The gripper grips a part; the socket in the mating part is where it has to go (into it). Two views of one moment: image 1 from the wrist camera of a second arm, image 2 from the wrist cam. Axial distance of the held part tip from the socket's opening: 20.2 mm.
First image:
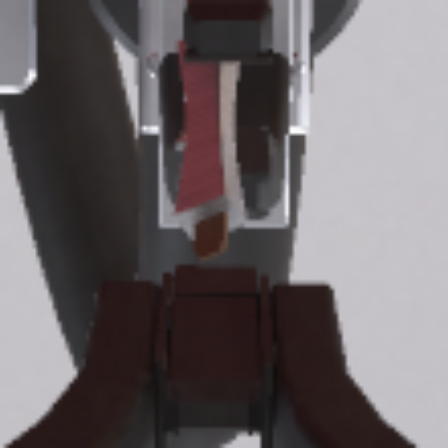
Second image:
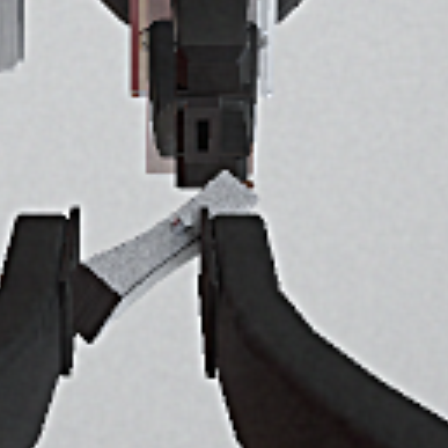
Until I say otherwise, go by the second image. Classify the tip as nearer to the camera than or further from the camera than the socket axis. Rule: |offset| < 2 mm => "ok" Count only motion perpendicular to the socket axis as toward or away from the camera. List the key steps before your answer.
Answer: The second image: tip at [247, 190], socket at [202, 135]
The first image: tip at [210, 256], socket at [215, 289]
Let g be the gap along the axis, d the offset away from the second image's camera, and s the offset to the right in the second image
s ≈ 4.7 mm
In the second image it looks 6.1 mm out along the axis: 0.32 g + 0.95 d - 0.05 s = 6.1
In the first image it looks 3.3 mm out along the axis: 0.38 g - 0.07 d - 0.92 s = 3.3
Solving: g = 20.0 mm, d = -0.1 mm
Answer: ok

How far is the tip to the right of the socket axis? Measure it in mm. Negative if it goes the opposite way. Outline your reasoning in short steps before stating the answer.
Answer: Tip at [247, 190], socket at [202, 135]
Gap along the axis ≈ 20.2 mm
Pushed straight in, it lands at [240, 131]
Its miss has a component of 38.5 px to the right
Scale that way ≈ 8.15 px/mm
Offset = 38.5 / 8.15 = 4.7 mm
Answer: +4.7

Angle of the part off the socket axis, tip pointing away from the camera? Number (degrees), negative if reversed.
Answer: +4

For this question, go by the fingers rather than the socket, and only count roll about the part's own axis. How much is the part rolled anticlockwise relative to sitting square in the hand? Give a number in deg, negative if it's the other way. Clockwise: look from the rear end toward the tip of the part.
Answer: -31

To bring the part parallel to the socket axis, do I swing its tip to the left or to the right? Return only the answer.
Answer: left

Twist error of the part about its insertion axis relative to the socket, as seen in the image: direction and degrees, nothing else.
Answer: clockwise 31°

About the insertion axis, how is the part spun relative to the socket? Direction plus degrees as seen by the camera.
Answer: CW 31°

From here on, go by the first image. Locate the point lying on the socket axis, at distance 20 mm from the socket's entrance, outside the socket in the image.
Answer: [216, 213]

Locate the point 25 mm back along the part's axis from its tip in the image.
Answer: [209, 90]

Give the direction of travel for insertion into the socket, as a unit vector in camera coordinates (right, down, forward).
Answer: [-0.01, 0.19, -0.98]

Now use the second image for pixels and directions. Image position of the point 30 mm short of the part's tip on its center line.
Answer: [102, 291]

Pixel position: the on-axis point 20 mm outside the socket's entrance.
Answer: [203, 194]

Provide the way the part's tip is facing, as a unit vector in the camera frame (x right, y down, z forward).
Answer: [0.50, -0.13, 0.85]

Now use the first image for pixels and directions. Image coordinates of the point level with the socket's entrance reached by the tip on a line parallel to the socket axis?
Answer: [208, 338]
